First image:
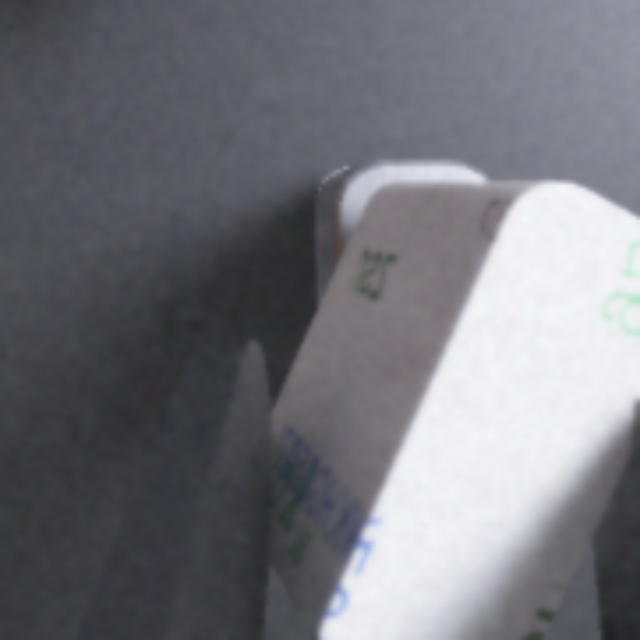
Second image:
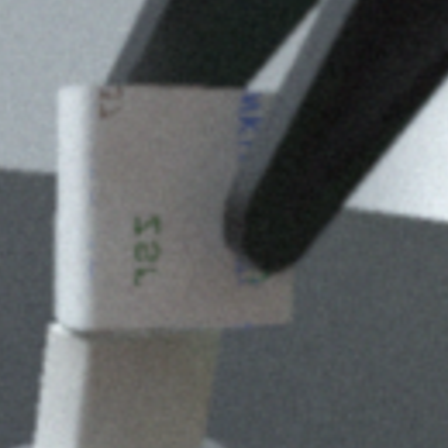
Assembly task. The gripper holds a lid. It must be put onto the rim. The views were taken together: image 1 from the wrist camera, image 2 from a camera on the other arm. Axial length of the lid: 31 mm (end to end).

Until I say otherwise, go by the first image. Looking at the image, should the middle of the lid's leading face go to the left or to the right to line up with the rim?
right
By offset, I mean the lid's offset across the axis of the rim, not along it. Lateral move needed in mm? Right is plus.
6.2 mm
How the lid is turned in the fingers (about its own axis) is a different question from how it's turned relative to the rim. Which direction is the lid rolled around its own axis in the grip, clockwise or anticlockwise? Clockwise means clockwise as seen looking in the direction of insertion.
clockwise
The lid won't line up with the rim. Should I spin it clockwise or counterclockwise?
Spin it 25.6° counterclockwise.
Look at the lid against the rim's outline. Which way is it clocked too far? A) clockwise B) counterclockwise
A
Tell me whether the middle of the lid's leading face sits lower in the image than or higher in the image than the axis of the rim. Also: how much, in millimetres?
lower, 0.3 mm
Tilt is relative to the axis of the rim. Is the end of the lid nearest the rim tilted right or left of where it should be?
left
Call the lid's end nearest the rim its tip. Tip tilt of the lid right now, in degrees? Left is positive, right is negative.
+10.6°
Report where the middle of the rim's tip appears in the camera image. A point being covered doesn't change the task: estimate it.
[445, 363]
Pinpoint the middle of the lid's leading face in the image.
[373, 372]
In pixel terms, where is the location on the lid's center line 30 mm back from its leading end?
[511, 459]
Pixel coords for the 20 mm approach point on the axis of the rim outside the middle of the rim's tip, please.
[487, 410]
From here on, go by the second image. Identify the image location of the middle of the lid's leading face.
[175, 323]
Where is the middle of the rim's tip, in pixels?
[138, 326]
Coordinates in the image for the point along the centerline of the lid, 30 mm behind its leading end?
[178, 97]
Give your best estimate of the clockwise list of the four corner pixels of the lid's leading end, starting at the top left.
[51, 322], [257, 314], [300, 325], [83, 333]
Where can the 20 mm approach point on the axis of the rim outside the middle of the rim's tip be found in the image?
[159, 182]
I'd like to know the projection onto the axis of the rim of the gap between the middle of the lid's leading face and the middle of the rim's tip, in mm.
2.1 mm
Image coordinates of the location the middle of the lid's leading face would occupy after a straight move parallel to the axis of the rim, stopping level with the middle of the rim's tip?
[173, 338]
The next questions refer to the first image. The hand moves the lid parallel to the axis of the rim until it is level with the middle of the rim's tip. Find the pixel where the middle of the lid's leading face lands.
[371, 368]
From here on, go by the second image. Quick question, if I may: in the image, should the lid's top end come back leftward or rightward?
It should come back 7.8° rightward.
